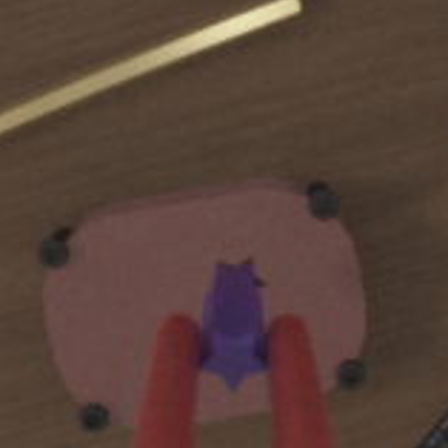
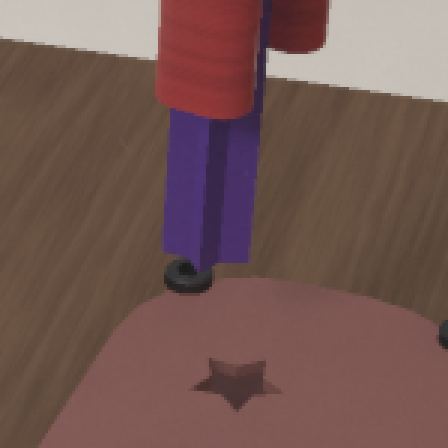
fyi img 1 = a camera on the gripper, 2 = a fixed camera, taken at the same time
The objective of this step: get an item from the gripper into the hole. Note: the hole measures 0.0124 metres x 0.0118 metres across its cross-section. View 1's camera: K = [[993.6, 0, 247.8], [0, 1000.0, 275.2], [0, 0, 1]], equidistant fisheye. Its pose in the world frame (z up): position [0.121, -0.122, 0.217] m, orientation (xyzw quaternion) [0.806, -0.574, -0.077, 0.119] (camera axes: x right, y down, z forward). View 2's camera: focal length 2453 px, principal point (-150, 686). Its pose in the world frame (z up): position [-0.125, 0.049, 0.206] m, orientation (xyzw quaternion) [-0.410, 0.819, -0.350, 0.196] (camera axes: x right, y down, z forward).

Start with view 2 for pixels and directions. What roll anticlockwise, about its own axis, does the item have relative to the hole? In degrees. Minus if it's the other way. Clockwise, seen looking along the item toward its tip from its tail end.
-11
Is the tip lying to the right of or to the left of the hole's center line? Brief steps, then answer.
Tip at (207, 249), hole at (236, 382)
Gap along the axis ≈ 19.4 mm
Pushed straight in, it lands at (198, 374)
Its miss has a component of 38.9 px to the left
Scale that way ≈ 7.64 px/mm
Offset = 38.9 / 7.64 = 5.1 mm
=> left
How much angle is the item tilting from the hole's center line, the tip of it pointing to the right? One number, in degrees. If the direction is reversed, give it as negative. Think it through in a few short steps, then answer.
Tip at (207, 249)
10 mm back along its center line: (213, 180)
If it were straight, that would be at (213, 180)
The difference has a component of 0.1 px to the right
At about 8.12 px/mm, that's 0.1 / 8.12 = 0.0 mm
Its tail end leans asin(0.0 / 10) = 0° that way
=> 0
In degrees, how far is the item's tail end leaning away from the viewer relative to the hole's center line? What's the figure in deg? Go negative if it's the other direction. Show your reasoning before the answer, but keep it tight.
If it were straight, the item would be seen about 57° from end-on
It's seen about 57° from end-on
Its tail end leans 57 - 57 = 0°
=> 0
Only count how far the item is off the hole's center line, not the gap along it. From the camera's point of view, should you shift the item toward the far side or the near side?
The near side
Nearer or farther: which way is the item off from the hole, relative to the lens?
Farther
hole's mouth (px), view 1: (239, 282)
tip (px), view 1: (233, 285)
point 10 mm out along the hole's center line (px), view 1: (239, 296)
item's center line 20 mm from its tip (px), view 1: (233, 319)
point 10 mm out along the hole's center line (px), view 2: (242, 318)
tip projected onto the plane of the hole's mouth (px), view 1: (233, 259)
